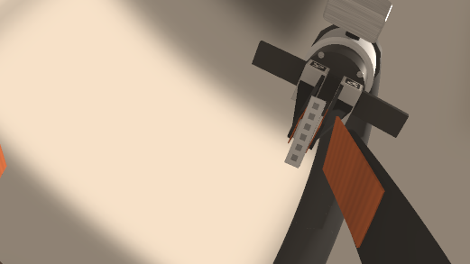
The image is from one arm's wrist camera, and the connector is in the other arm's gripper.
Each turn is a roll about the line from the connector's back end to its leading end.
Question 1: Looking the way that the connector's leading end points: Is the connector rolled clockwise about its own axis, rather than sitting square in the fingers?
yes
